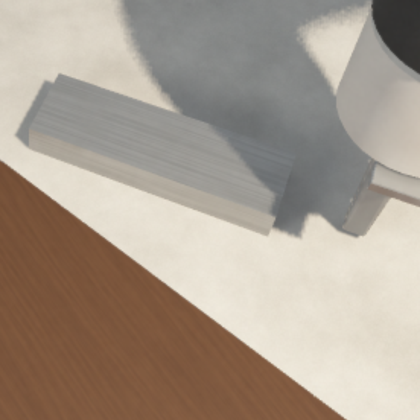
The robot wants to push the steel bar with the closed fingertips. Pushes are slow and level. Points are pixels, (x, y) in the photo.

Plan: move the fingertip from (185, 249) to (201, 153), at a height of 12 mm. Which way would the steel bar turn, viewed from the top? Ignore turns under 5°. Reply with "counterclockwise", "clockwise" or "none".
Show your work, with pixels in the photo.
In the photo, it goes mostly up.
The center of mass is at (158, 151).
The push's line passes right of the center of mass.
Pushing up, right of the center of mass, turns it counterclockwise.
Answer: counterclockwise
